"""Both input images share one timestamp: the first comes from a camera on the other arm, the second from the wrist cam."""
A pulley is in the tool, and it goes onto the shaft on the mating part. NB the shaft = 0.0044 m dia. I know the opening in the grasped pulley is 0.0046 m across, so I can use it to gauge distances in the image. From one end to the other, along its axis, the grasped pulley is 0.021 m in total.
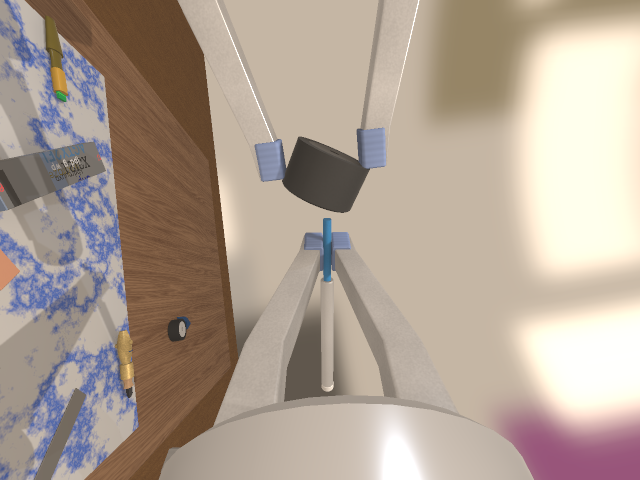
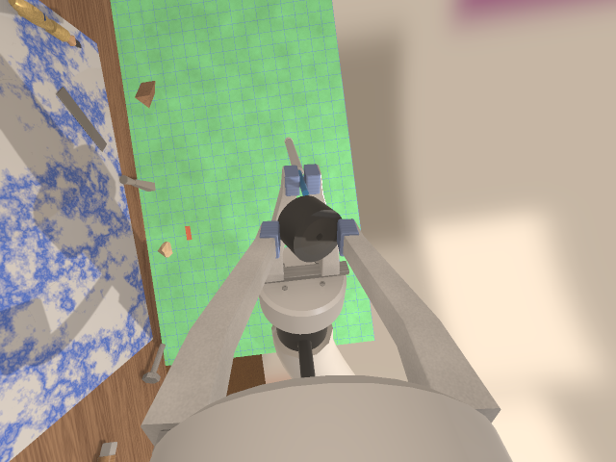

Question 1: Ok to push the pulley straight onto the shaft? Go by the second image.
No. Tilt the pulley's rear end 23° left and 6° towards the camera, pivoting on its leading end. Move the pulley 0.008 m right and 0.009 m towards the camera. Then guide it straight on.
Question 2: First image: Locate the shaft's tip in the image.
(327, 219)
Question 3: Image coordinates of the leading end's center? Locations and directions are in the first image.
(316, 195)
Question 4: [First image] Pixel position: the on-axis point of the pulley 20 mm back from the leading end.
(333, 154)
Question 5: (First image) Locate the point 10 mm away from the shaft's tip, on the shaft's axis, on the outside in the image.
(327, 200)
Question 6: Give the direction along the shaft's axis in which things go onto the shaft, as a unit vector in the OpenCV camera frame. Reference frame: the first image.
[0.01, 0.92, 0.39]
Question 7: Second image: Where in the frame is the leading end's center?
(300, 220)
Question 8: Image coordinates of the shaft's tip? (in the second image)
(305, 193)
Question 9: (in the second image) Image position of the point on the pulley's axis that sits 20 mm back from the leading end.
(318, 236)
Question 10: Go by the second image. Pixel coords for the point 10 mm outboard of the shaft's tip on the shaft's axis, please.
(307, 200)
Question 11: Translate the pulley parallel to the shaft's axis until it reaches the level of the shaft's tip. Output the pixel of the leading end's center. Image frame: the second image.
(297, 208)
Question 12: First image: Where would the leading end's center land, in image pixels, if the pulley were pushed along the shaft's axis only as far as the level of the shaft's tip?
(316, 226)
